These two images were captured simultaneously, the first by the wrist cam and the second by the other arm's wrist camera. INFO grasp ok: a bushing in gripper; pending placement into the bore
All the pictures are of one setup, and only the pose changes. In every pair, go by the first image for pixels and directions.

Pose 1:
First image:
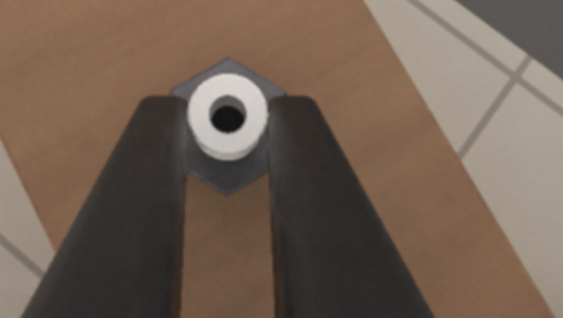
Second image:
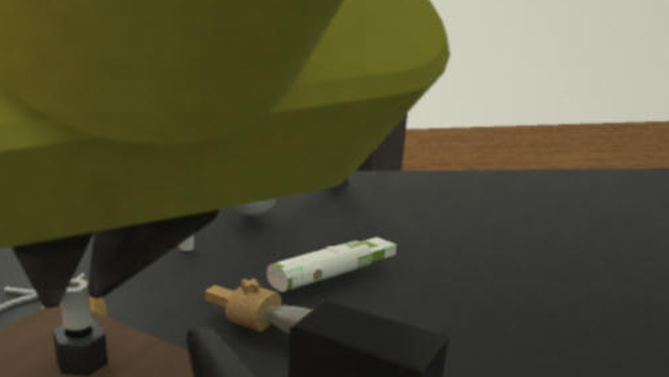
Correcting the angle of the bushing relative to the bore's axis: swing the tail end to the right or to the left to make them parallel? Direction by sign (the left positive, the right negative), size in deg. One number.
0
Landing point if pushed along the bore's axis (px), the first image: (227, 124)

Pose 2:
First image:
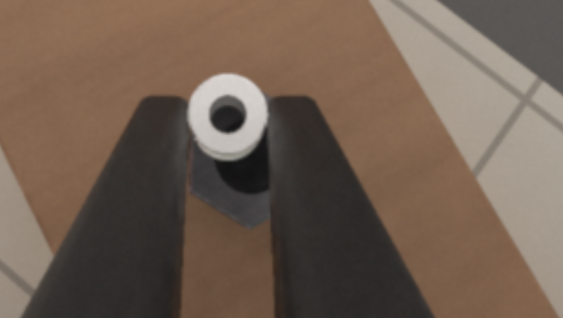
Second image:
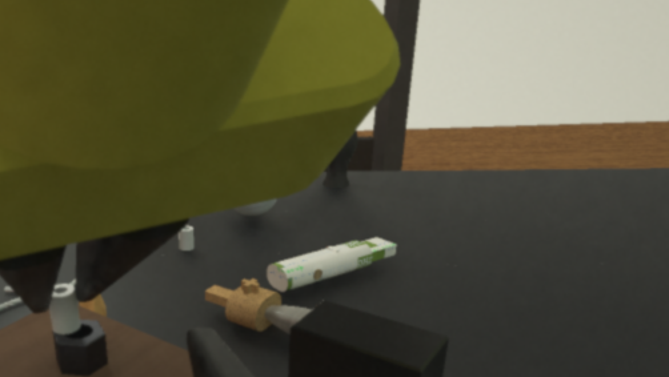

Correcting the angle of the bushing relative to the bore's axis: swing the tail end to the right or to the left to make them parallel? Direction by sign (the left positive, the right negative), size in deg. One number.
-2
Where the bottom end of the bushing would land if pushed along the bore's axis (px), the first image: (227, 123)

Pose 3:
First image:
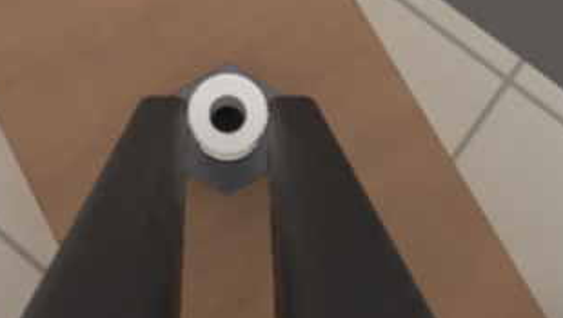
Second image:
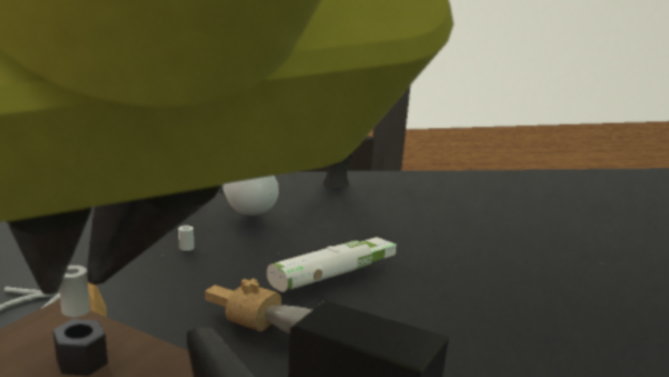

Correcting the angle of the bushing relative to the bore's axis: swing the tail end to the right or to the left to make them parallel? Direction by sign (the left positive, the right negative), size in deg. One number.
0
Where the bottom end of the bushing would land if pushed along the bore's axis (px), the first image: (227, 127)

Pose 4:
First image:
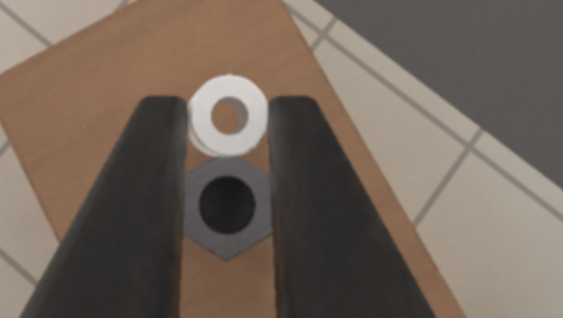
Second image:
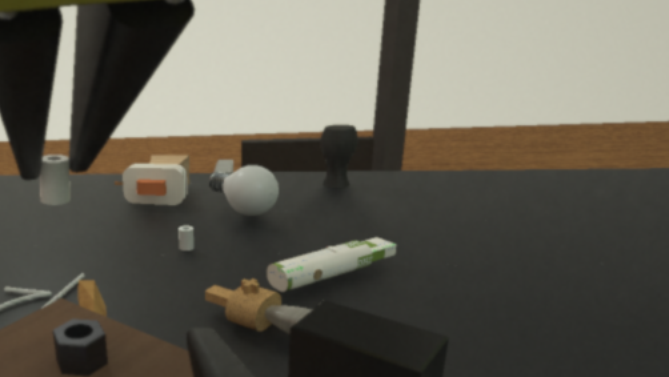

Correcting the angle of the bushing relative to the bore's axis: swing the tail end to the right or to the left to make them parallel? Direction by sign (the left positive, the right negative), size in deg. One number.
5
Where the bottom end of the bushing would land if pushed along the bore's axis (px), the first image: (222, 139)

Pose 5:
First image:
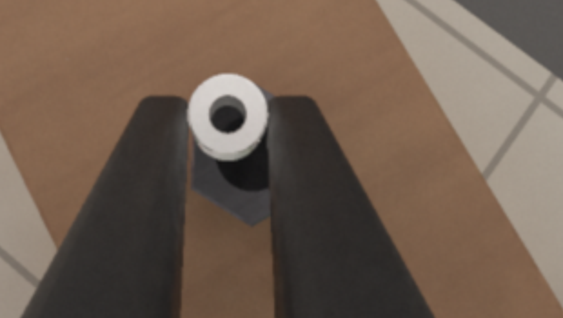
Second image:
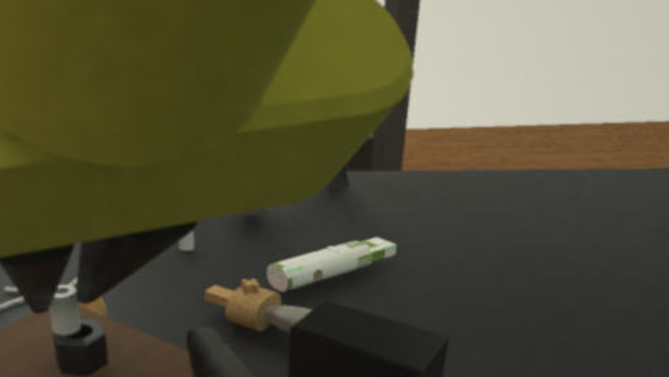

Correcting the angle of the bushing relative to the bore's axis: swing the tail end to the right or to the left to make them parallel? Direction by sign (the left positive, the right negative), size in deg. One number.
0
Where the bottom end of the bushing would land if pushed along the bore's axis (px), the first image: (227, 123)

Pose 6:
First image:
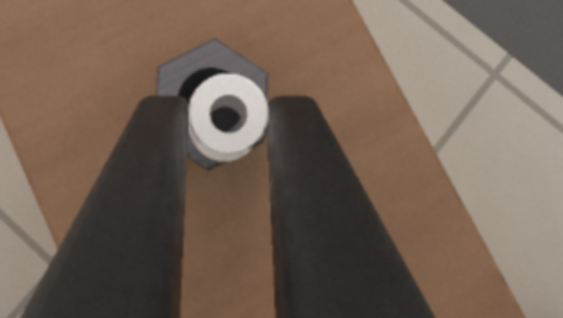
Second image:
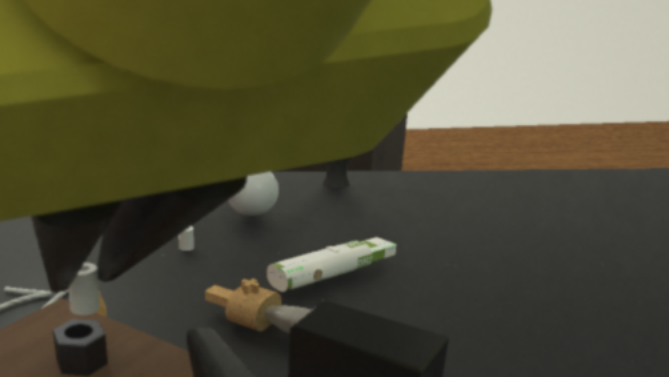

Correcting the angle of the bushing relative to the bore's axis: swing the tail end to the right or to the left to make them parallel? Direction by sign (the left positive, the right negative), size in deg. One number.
2
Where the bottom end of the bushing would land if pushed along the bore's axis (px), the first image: (225, 129)
